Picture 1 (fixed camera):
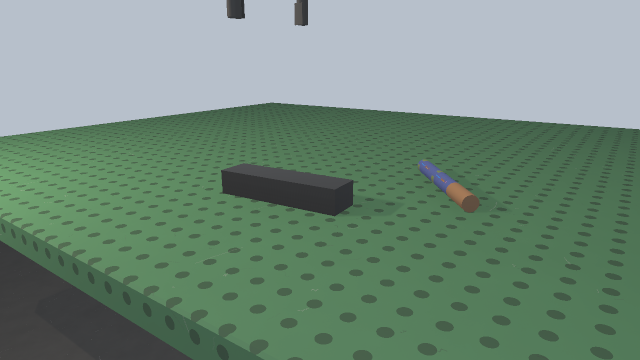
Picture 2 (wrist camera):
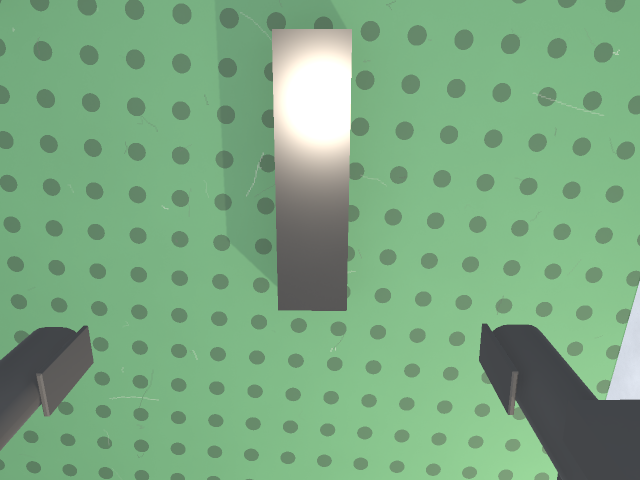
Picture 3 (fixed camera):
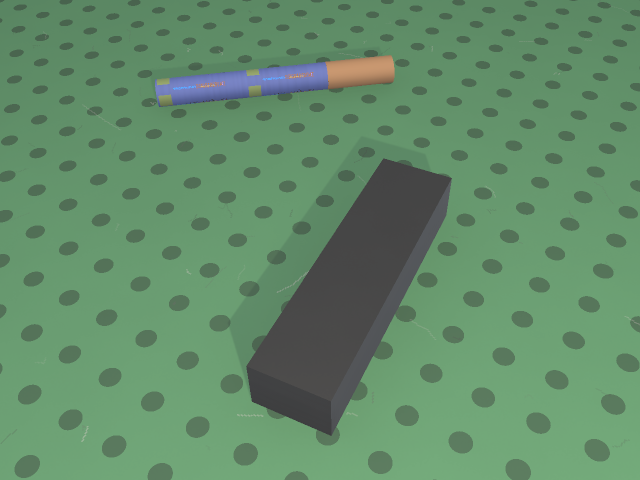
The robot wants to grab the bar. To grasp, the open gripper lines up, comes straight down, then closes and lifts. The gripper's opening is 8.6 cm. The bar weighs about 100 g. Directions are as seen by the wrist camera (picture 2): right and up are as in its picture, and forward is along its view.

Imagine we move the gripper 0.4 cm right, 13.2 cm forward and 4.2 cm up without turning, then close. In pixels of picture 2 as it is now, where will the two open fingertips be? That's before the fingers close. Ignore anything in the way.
[221, 199] and [403, 198]

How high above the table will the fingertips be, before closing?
2.7 cm

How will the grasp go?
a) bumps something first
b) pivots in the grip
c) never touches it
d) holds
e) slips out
c

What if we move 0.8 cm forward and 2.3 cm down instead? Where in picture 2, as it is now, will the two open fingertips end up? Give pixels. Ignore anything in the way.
[105, 435] and [470, 434]

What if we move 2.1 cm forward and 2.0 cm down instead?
[126, 403] and [455, 402]

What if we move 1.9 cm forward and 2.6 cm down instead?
[123, 431] and [457, 430]

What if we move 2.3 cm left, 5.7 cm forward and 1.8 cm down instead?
[96, 365] and [357, 364]

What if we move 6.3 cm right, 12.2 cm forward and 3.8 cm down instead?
[346, 374] and [537, 373]

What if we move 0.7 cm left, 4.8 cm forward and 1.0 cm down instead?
[135, 345] and [409, 343]
